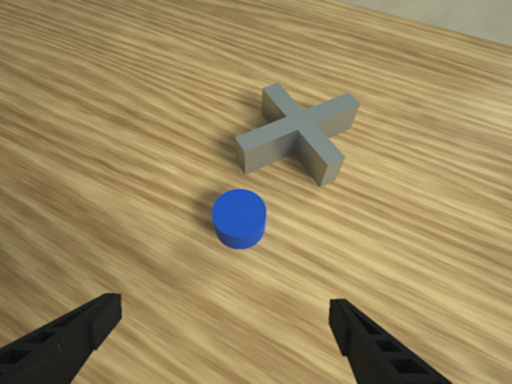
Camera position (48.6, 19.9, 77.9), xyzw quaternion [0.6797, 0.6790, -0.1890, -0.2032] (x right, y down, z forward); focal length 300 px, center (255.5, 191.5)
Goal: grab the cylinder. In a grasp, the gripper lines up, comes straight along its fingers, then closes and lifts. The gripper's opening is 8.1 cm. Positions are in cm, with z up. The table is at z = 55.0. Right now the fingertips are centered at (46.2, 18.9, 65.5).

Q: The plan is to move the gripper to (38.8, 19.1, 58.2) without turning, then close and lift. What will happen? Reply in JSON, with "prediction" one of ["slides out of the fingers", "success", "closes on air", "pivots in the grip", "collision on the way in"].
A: {"prediction": "closes on air"}

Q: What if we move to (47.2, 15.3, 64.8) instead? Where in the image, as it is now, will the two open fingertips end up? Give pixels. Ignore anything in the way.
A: (29, 335) and (236, 340)

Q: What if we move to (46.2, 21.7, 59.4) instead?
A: (210, 328) and (354, 331)
